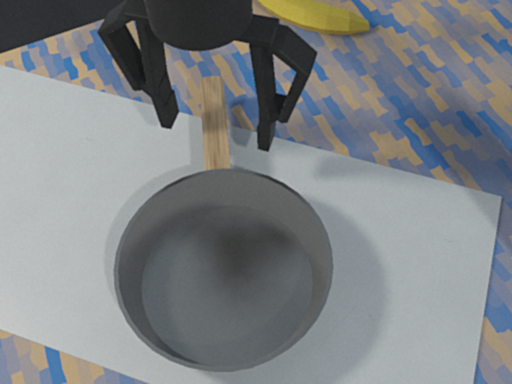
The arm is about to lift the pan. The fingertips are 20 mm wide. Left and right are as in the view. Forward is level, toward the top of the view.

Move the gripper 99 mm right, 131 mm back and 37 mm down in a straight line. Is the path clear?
No.
